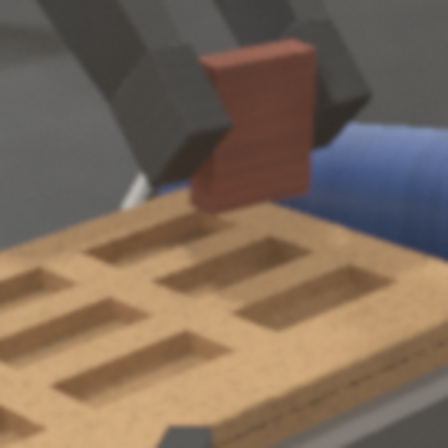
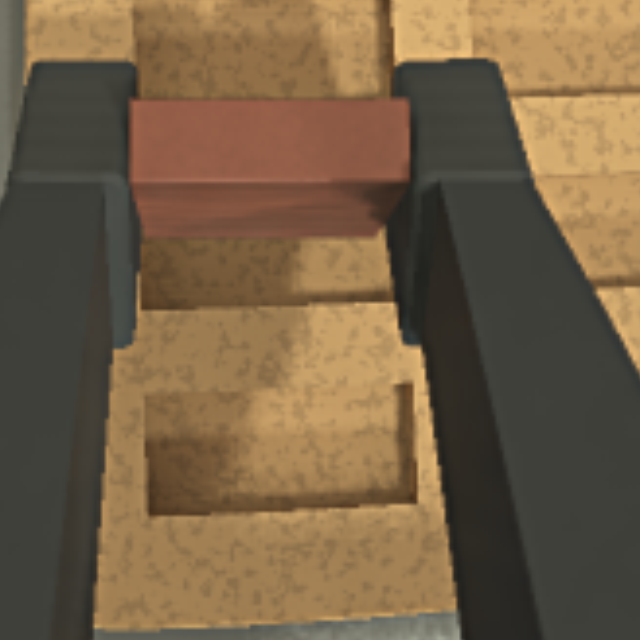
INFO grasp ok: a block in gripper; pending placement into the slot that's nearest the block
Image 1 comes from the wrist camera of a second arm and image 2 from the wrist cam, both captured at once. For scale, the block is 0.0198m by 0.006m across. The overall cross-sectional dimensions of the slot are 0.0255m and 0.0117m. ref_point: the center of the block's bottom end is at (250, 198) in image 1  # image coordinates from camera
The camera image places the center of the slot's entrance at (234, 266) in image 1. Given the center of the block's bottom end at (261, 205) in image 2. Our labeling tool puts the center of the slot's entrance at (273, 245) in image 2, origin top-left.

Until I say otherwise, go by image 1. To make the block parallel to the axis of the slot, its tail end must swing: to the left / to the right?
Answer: left
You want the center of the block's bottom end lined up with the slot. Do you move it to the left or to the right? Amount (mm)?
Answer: left, 3 mm
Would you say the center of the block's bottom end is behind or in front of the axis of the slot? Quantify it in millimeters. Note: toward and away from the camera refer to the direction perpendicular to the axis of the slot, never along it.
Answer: in front, 1 mm
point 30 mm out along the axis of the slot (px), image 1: (220, 89)
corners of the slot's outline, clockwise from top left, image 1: (149, 281), (270, 235), (316, 252), (195, 300)
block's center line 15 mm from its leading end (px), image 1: (253, 109)
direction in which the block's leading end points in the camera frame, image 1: [-0.05, 0.95, 0.29]
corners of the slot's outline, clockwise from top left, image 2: (137, 188), (402, 180), (409, 300), (140, 310)
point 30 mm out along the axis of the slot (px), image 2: (320, 208)
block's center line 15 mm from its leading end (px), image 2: (266, 168)
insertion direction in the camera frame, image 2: [-0.08, 0.26, 0.96]
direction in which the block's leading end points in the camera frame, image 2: [0.00, 0.33, 0.95]
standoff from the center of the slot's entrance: 12 mm
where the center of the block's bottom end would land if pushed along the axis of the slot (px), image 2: (247, 220)
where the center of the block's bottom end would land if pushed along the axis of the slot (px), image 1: (255, 266)
